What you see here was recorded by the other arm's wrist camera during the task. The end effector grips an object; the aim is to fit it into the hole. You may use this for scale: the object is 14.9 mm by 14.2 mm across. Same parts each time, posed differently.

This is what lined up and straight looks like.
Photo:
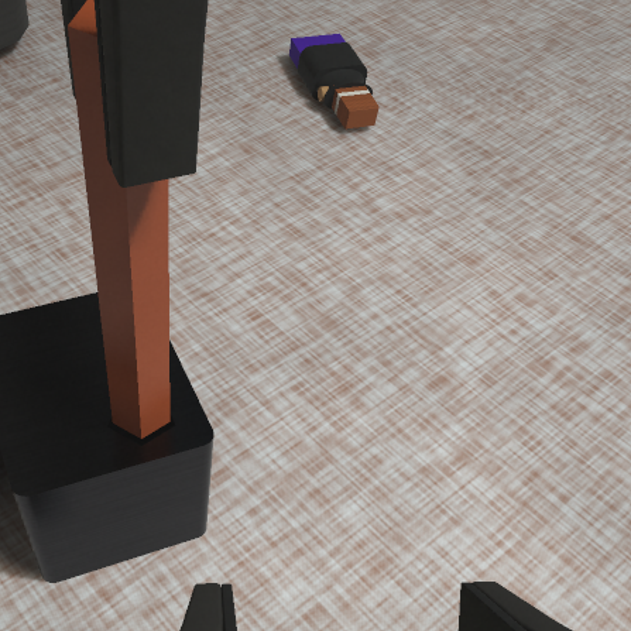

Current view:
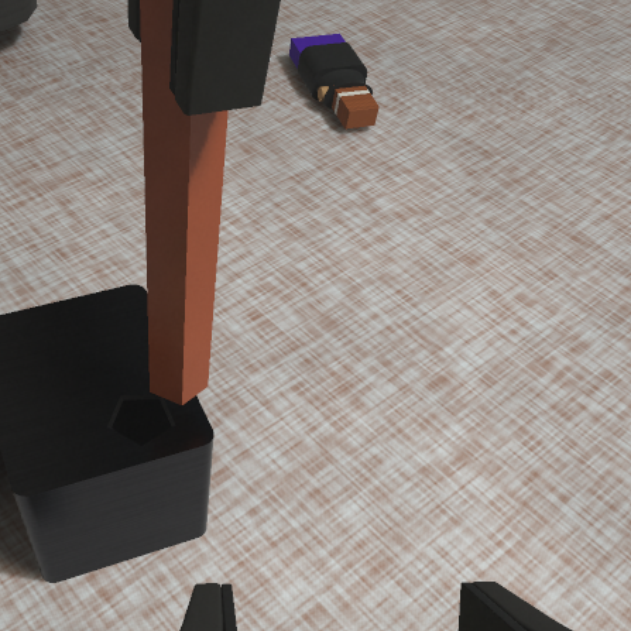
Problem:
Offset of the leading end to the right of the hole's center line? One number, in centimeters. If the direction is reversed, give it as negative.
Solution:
+1.0

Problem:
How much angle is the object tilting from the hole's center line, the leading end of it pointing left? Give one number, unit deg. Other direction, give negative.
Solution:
+1

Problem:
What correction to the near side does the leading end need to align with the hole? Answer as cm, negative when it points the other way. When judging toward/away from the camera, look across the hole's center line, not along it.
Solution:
+0.3
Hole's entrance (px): [141, 417]

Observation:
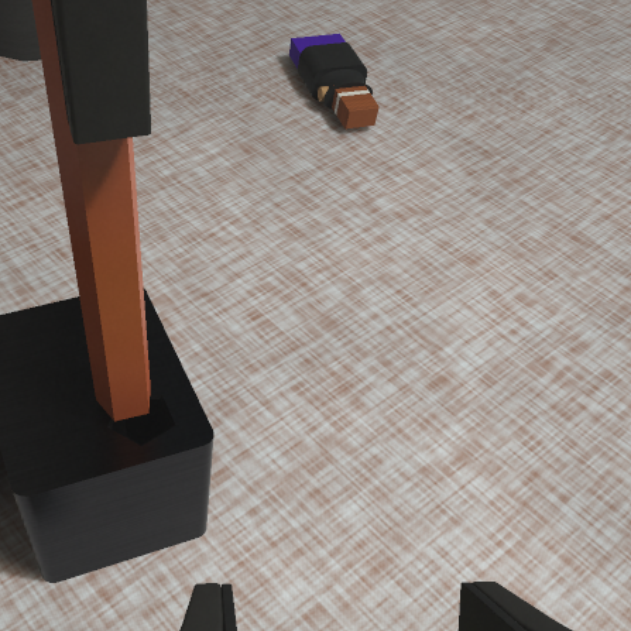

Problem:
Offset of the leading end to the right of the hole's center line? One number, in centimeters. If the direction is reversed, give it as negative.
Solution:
-0.4

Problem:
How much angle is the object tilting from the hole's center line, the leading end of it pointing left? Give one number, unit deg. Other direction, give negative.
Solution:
-1

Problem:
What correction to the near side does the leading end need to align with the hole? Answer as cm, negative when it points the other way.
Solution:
+0.5
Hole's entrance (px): [141, 417]
